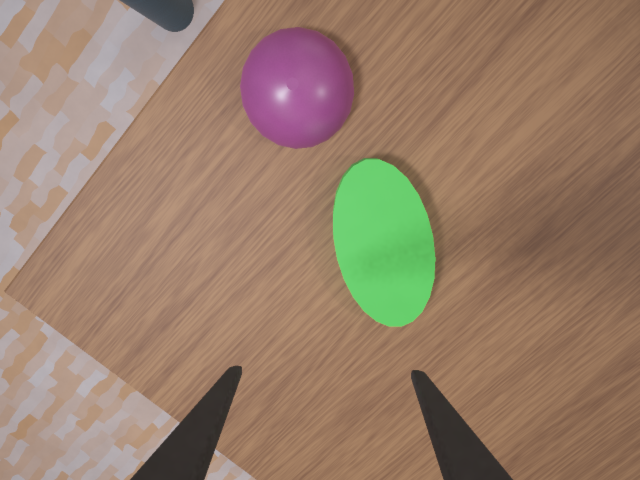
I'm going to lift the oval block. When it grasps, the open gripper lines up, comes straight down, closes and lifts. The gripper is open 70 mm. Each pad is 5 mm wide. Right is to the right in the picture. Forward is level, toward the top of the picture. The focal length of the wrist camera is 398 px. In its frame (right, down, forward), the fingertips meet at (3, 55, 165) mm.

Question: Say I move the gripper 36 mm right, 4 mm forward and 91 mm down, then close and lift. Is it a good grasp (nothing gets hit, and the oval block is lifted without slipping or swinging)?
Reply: No.
